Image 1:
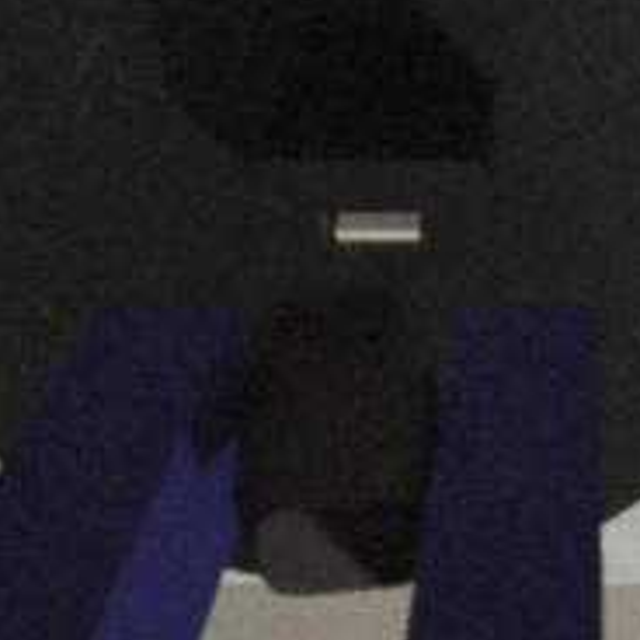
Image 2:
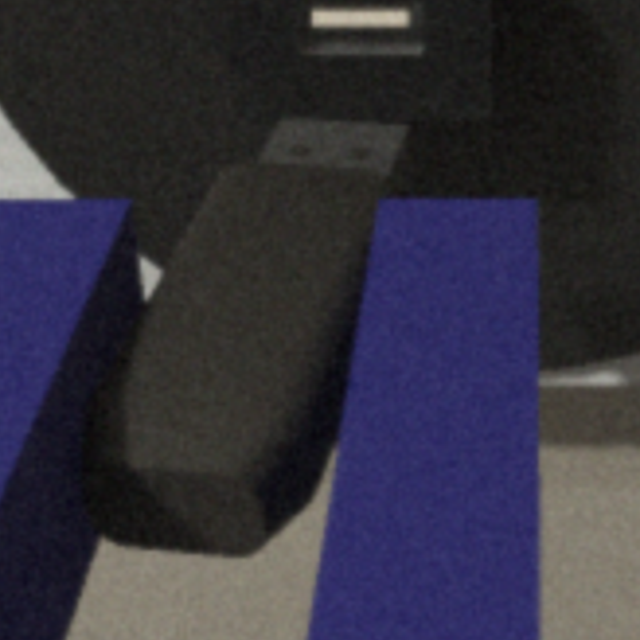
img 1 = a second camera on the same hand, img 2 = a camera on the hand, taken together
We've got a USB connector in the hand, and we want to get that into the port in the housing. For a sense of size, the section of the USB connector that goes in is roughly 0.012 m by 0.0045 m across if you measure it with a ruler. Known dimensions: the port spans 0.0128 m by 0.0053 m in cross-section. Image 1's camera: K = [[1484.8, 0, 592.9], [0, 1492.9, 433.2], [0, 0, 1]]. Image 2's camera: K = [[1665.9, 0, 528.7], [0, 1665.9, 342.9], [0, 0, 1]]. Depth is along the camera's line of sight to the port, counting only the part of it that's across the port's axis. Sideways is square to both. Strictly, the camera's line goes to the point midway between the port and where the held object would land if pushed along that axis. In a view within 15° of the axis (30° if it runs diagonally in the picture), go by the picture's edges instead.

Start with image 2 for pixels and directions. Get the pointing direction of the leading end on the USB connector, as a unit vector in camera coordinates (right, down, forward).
[0.15, -0.59, 0.79]

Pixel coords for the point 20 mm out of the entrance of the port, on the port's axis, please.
[339, 80]

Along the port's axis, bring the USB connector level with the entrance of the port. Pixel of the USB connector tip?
[367, 82]

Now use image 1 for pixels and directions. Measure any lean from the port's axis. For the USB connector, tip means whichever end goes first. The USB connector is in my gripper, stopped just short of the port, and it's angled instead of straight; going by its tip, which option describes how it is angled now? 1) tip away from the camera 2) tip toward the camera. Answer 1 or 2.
1

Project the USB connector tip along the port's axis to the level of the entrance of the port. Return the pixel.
[366, 190]

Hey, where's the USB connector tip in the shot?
[343, 295]

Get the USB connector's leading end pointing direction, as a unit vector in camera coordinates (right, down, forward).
[-0.15, -0.46, 0.88]

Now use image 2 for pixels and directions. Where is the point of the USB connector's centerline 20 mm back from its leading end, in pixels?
[289, 264]

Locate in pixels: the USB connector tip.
[347, 142]

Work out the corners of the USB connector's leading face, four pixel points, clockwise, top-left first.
[280, 116], [410, 124], [413, 167], [285, 159]

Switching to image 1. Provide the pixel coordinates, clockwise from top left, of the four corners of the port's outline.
[318, 212], [429, 212], [432, 251], [323, 251]

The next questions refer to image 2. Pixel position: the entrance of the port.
[359, 28]

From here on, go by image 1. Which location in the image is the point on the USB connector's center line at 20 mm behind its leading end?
[343, 377]

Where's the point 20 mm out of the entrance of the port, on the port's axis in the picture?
[354, 335]

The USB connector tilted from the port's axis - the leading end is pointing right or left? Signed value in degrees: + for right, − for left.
-5

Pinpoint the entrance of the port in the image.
[376, 232]

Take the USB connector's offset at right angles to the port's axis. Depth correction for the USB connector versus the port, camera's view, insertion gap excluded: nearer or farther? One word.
farther

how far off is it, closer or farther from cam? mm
closer, 5 mm
